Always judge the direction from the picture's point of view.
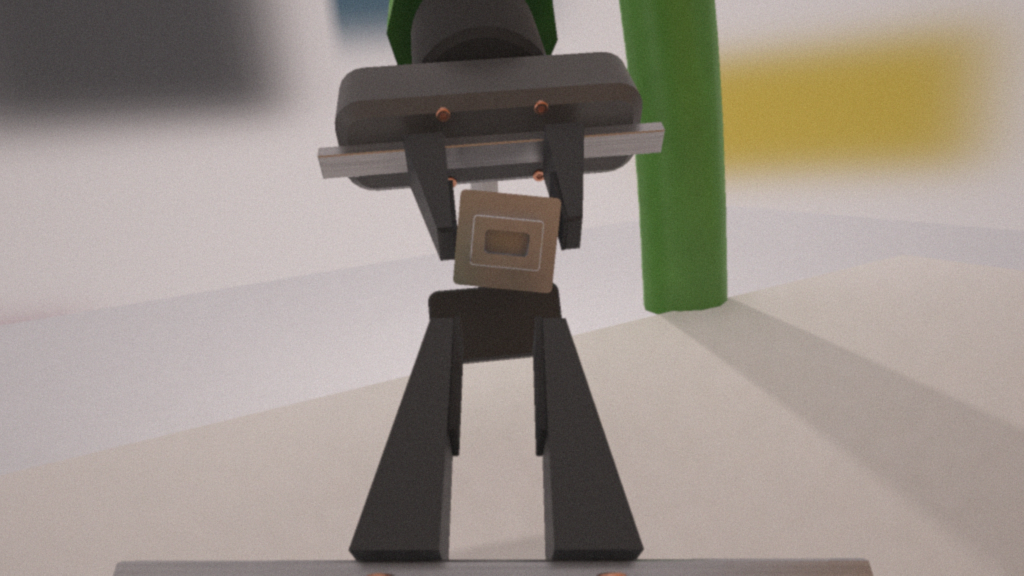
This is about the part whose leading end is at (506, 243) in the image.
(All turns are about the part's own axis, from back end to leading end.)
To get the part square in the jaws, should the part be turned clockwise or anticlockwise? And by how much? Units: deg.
10 degrees anticlockwise
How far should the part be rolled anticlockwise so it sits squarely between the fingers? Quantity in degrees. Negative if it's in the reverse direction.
10
